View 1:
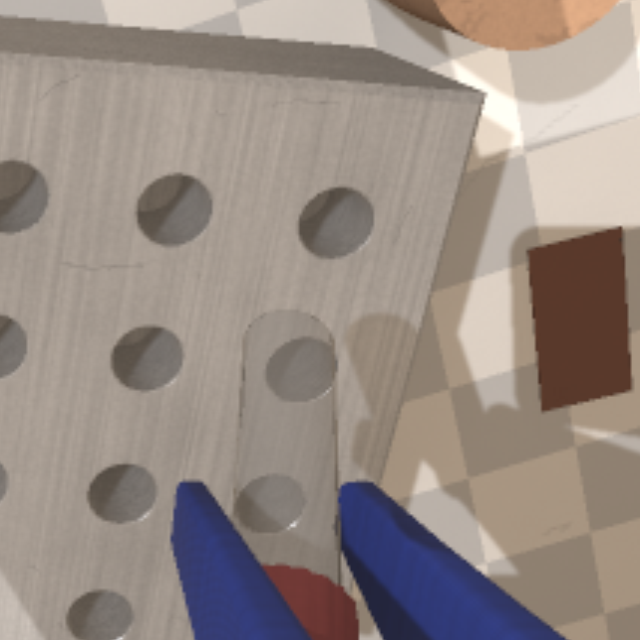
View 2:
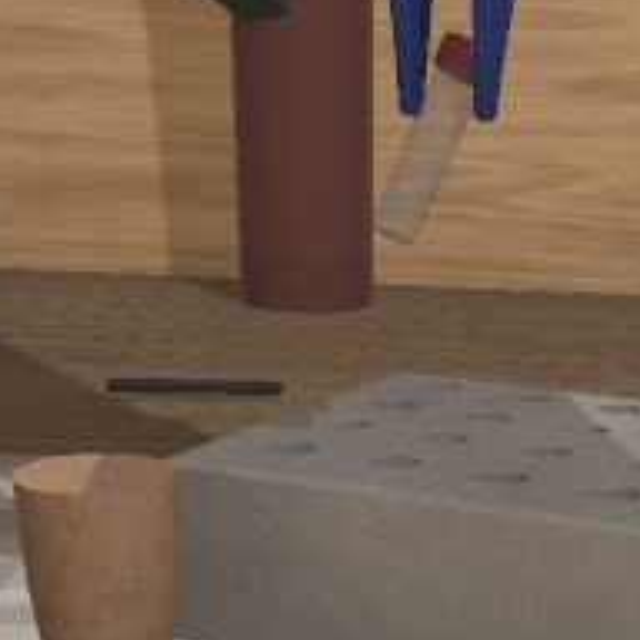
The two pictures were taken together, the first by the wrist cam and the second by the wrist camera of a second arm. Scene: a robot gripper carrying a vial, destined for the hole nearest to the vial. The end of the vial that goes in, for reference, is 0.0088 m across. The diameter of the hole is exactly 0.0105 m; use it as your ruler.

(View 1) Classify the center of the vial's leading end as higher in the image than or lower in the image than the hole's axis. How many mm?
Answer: 0.4 mm higher
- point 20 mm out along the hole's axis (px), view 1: [218, 262]
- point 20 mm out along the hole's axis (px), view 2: [394, 357]
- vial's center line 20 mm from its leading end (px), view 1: [285, 494]
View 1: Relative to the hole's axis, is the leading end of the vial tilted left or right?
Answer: right
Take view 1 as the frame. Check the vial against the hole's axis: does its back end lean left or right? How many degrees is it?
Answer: 17° left
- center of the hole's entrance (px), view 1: [175, 211]
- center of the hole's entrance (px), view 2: [394, 461]
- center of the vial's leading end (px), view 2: [391, 235]
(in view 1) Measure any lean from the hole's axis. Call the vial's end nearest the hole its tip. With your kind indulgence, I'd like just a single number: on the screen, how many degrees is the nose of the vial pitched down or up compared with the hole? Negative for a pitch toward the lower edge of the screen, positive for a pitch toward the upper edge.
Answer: +20°
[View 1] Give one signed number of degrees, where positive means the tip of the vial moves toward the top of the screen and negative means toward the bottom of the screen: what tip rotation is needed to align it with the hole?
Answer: -20
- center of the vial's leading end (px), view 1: [288, 337]
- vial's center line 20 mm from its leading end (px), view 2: [435, 132]
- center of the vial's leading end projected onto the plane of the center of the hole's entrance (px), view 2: [391, 461]
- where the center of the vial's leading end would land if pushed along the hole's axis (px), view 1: [178, 208]
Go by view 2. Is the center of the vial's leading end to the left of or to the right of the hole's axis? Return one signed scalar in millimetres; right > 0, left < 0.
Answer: -0.5
